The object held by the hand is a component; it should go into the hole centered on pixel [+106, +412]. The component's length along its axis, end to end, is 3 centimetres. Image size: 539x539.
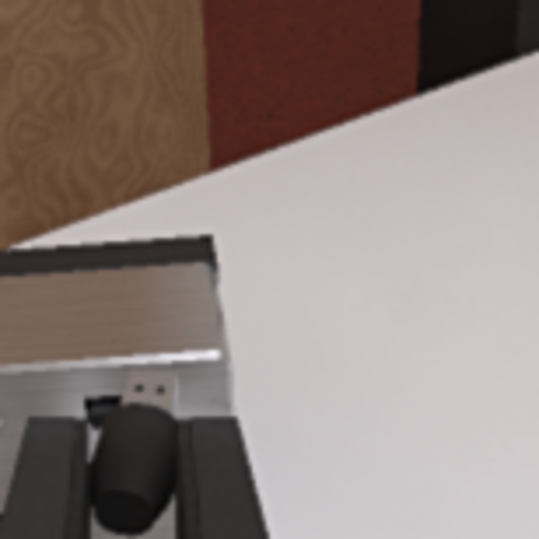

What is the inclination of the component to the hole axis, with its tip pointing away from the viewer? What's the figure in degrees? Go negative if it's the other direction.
-1

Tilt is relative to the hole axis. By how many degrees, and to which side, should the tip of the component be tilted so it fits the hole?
10° to the left

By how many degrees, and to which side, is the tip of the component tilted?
10° to the right

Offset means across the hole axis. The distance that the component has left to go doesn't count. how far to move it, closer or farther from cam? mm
farther, 20.4 mm

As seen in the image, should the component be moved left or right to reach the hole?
Left
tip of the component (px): (154, 387)
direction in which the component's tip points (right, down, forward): [0.17, -0.36, 0.92]
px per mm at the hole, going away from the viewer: 4.2
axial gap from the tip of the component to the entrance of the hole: 21.1 mm
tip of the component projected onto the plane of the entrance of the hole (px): (152, 323)
